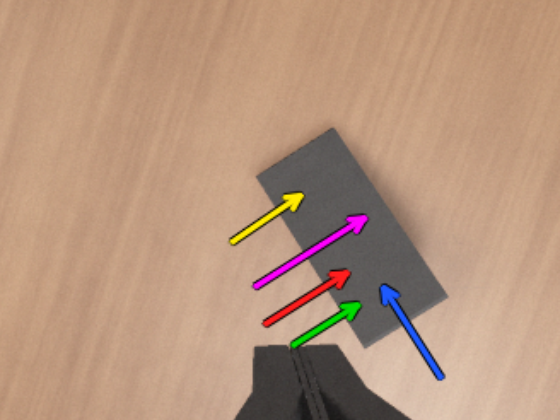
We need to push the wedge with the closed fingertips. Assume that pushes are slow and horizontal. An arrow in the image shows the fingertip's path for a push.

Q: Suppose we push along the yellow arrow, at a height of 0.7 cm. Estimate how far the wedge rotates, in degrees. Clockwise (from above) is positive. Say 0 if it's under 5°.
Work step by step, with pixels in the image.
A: The push goes from (232, 241) to (300, 195).
In the image, it goes mostly right.
The center of mass is at (359, 252). Projected to the push's height, it's at (356, 249).
The push's line passes above the center of mass.
Pushing right, above the center of mass, turns it clockwise.
Answer: 24
